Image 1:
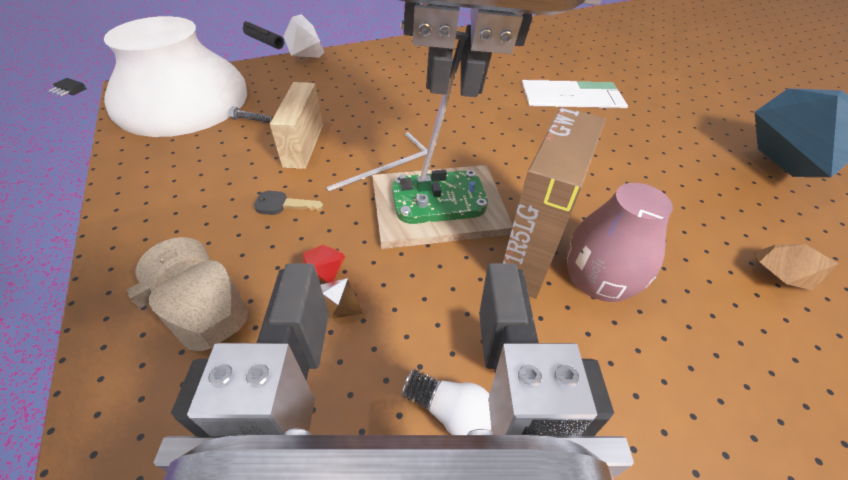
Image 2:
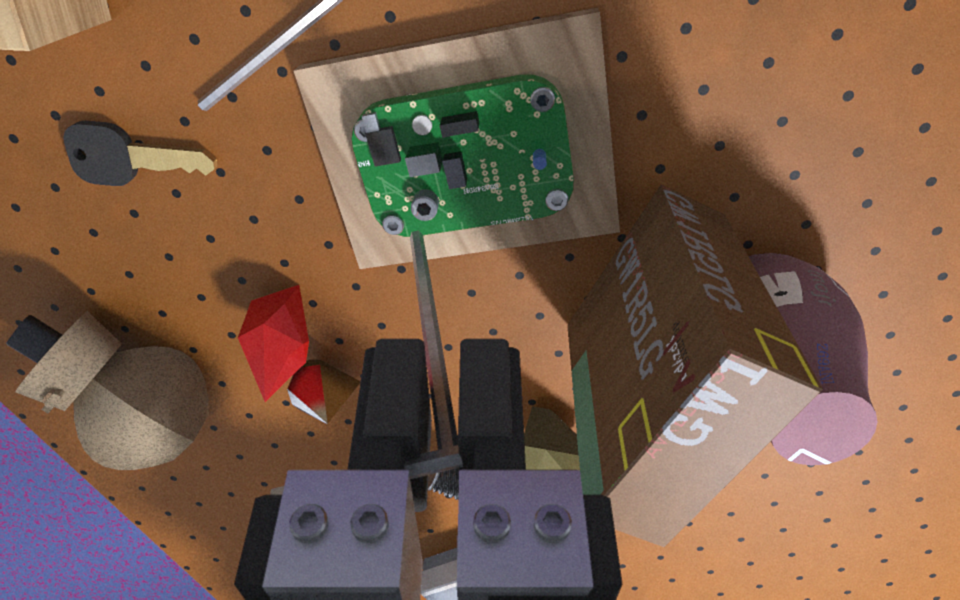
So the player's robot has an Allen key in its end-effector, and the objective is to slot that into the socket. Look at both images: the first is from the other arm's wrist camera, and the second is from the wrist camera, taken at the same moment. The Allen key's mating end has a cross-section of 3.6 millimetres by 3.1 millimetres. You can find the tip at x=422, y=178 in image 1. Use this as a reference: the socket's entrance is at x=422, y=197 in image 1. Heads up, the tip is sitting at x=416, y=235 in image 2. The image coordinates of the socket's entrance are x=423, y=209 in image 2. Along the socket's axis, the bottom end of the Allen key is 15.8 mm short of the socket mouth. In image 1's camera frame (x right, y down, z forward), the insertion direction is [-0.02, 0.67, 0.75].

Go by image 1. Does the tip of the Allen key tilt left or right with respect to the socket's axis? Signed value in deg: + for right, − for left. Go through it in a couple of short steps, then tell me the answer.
Tip at x=422, y=178
50 mm back along its center line: x=444, y=102
If it were straight, that would be at x=424, y=101
The difference has a component of 20.0 px right
At about 1.97 px/mm, that's 20.0 / 1.97 = 10.2 mm
Its tail end leans asin(10.2 / 50) = 12° that way, so its tip points left
=> -12
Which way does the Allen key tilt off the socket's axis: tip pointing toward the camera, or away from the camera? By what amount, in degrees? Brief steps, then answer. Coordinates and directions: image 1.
Tip at x=422, y=178
50 mm back along its center line: x=444, y=102
If it were straight, that would be at x=424, y=101
The difference has a component of 1.4 px away from the camera
At about 1.02 px/mm, that's 1.4 / 1.02 = 1.4 mm
Its tail end leans asin(1.4 / 50) = 2° that way, so its tip points toward the camera
=> 2 degrees toward
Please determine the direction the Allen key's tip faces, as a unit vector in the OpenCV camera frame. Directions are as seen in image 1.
[-0.23, 0.67, 0.71]
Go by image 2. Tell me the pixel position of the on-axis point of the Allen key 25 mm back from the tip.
x=423, y=282
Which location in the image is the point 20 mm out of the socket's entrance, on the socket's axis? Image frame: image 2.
x=413, y=242
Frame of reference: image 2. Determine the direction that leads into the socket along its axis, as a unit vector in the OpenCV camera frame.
[0.06, -0.55, 0.84]
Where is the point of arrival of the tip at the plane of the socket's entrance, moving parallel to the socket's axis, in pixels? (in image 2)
x=424, y=210
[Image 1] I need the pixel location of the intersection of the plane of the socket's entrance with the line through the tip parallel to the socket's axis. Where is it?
x=422, y=197
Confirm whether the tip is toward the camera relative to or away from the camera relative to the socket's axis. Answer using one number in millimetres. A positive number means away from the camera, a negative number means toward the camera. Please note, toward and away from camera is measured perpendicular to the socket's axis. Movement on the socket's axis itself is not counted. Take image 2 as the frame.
0.3
